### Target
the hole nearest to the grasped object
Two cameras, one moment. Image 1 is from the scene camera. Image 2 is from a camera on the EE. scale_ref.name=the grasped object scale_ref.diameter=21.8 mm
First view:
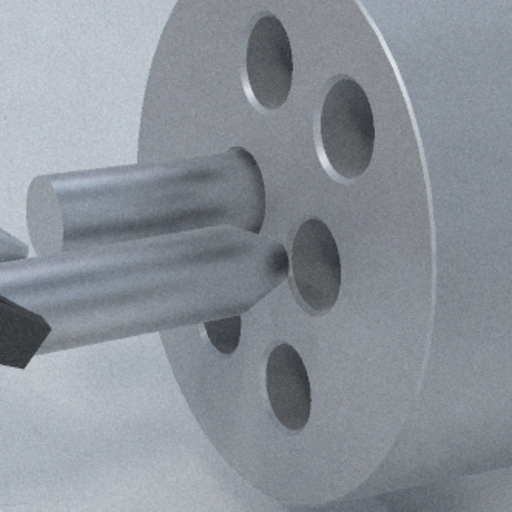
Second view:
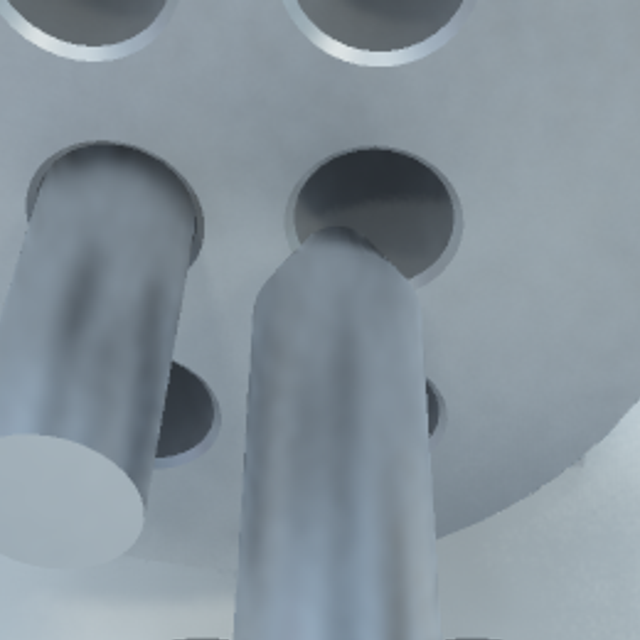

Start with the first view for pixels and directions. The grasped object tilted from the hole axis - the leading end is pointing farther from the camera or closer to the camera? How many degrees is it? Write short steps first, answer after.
If it were straight, the grasped object would be seen about 59° from end-on
It's seen about 58° from end-on
Its rear end leans 59 - 58 = 1° closer to the camera, so its leading end points farther from the camera
Answer: farther, 1°
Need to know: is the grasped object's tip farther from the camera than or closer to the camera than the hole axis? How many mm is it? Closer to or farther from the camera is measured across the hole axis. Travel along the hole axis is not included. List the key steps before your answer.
The first view: leading end at (277, 261), hole at (312, 266)
The second view: leading end at (337, 258), hole at (373, 226)
Let g be the gap along the axis, d the offset away from the first view's camera, and s the offset downward in the first view
s ≈ -2.3 mm
In the first view it looks 8.0 mm out along the axis: 0.85 g + 0.53 d = 8.0
In the second view it looks -4.8 mm across the axis (right is positive): -0.82 d + 0.57 s = -4.8
Solving: g = 6.8 mm, d = 4.3 mm
Answer: farther, 4.3 mm
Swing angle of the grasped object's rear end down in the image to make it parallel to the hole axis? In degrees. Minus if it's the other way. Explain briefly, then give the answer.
Leading end at (277, 261)
50 mm back along its center line: (92, 295)
If it were straight, that would be at (89, 289)
The difference has a component of 6.7 px down in the image
At about 4.4 px/mm, that's 6.7 / 4.4 = 1.5 mm
Its rear end leans asin(1.5 / 50) = 2° that way, so its leading end points up in the image
Answer: -2
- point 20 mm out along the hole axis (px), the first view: (239, 276)
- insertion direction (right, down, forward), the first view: [0.91, -0.17, 0.37]
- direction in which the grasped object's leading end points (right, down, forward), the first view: [0.90, -0.20, 0.39]
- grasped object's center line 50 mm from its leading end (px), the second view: (337, 533)
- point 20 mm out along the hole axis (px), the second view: (370, 317)
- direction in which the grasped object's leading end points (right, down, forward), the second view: [0.00, -0.77, 0.64]
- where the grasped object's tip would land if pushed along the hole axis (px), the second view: (338, 228)
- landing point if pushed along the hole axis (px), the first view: (301, 257)
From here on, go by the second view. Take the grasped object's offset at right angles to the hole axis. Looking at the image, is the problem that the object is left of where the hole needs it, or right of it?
It's left of it.
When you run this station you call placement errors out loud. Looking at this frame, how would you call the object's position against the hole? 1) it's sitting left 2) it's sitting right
1
